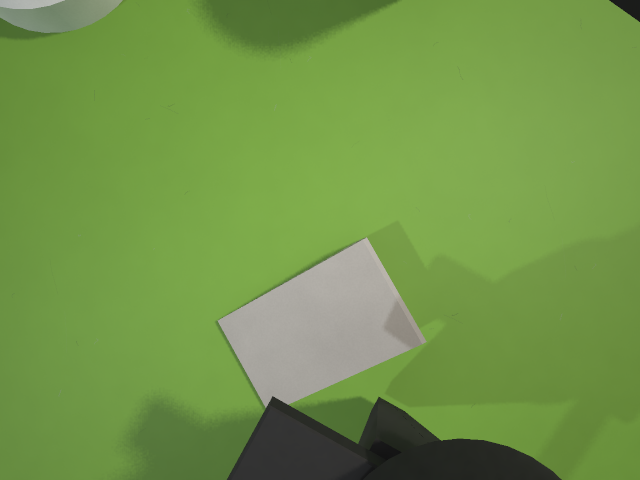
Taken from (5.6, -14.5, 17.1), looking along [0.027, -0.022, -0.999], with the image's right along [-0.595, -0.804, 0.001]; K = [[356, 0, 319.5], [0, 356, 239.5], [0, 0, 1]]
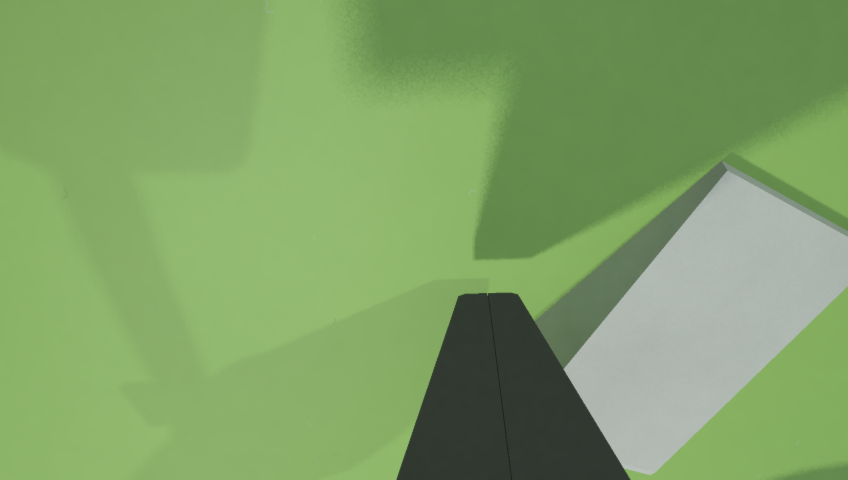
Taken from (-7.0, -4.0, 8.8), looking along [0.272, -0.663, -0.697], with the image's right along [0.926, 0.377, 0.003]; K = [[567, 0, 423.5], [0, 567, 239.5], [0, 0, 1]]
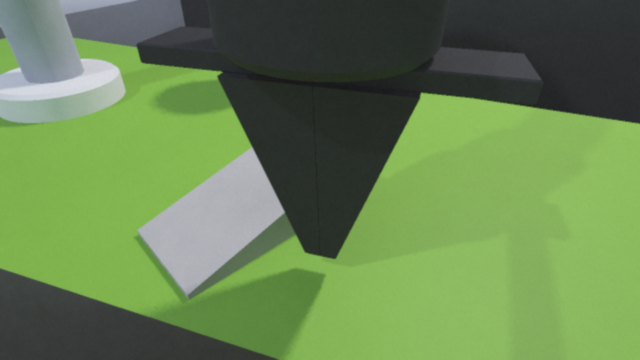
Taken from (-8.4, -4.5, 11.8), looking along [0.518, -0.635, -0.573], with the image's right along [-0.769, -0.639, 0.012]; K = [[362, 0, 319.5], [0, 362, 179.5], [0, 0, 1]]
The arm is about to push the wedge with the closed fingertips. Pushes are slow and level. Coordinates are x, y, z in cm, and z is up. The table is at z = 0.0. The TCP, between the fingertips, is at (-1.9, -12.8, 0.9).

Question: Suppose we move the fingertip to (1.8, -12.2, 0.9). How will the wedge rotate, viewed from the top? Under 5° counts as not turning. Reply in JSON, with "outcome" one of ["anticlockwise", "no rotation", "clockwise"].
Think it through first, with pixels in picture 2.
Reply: The push goes from (487, 300) to (638, 322).
In picture 2, it goes mostly right.
The center of mass is at (643, 353).
The push's line passes above the center of mass.
Pushing right, above the center of mass, turns it clockwise.
Answer: {"outcome": "clockwise"}

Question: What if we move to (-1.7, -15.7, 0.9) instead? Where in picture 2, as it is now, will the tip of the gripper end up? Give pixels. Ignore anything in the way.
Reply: (442, 368)

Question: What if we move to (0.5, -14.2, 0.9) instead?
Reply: (546, 354)
